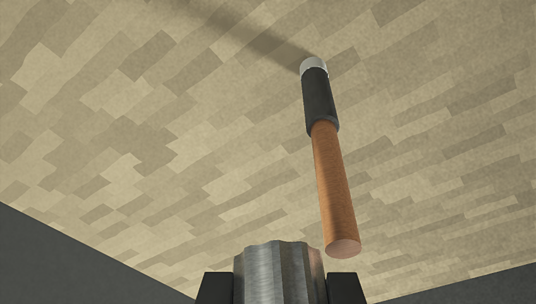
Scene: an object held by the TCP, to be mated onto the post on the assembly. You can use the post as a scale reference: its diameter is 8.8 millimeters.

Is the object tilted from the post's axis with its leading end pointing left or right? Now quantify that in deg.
3° left
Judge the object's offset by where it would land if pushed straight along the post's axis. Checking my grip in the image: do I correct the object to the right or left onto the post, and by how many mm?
Right, 15.8 mm
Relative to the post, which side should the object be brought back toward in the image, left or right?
Right
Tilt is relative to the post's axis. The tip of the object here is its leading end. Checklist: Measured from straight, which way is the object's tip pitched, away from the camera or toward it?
The tip is pitched 7° toward the camera.
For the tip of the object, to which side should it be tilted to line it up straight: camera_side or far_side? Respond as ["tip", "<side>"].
["tip", "far_side"]
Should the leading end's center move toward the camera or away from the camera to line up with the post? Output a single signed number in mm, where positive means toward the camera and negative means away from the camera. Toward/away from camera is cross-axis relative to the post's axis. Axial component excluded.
0.4
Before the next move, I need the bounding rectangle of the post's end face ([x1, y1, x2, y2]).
[324, 239, 361, 259]
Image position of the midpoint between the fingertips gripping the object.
(280, 286)
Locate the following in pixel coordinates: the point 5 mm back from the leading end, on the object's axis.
(278, 281)
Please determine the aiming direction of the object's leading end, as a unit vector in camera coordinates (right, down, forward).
[-0.05, -0.75, 0.66]
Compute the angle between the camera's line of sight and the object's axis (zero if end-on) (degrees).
67
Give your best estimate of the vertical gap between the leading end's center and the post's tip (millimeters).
1.6
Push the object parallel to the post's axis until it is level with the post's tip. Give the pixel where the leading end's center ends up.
(277, 253)
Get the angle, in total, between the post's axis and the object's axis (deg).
8
